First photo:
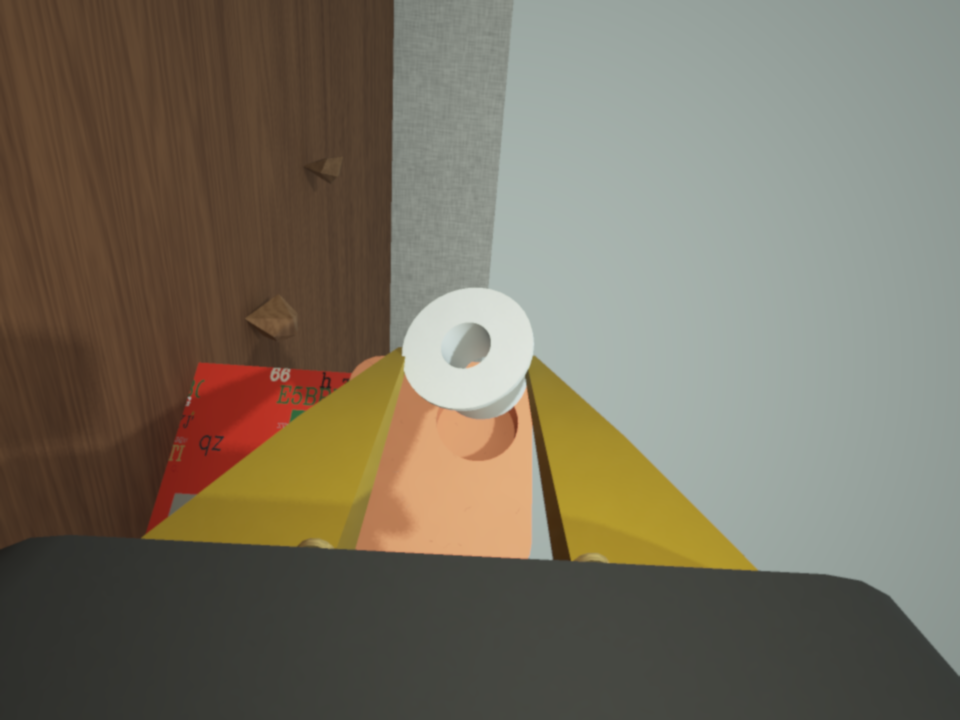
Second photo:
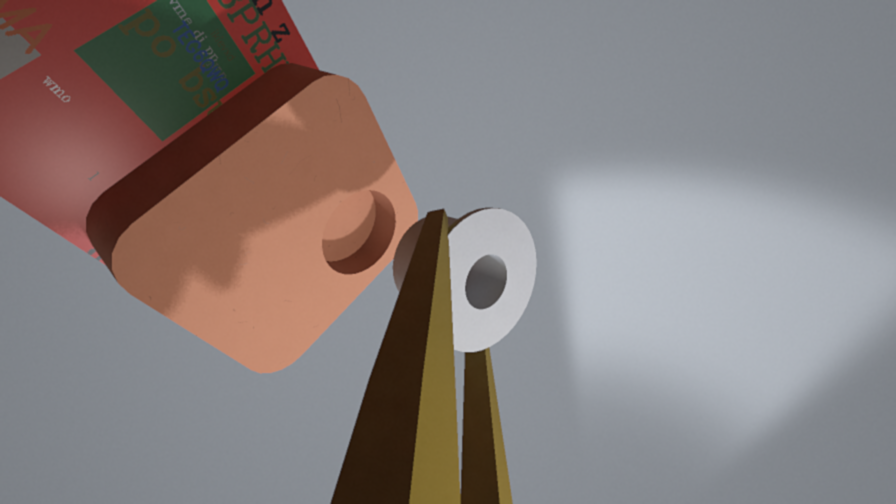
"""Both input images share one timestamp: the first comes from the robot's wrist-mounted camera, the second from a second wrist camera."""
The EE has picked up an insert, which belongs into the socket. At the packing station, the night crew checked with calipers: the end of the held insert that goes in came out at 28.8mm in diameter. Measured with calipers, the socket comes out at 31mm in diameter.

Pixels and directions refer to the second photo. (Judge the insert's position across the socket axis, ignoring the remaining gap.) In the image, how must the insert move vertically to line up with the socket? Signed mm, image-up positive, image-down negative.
-3.8 mm
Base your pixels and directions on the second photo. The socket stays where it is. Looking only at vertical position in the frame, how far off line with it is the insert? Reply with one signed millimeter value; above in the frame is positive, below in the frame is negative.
+3.8 mm
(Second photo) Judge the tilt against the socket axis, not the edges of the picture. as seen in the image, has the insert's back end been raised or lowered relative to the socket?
it's been raised.
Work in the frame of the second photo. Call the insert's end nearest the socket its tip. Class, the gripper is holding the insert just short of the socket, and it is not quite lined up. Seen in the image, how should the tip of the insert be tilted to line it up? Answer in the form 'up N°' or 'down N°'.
up 5°
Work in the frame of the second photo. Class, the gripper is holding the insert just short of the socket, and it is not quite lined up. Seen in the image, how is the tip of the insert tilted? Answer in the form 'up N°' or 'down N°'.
down 5°
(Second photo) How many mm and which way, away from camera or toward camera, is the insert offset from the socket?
1.6 mm away from the camera.
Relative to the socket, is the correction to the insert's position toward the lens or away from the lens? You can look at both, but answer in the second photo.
Toward the lens
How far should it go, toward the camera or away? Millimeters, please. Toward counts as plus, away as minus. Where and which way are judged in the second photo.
+1.6 mm
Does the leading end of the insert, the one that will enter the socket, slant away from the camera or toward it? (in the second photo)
away
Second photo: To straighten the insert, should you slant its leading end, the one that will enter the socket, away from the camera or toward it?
toward
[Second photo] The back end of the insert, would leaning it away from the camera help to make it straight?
Yes
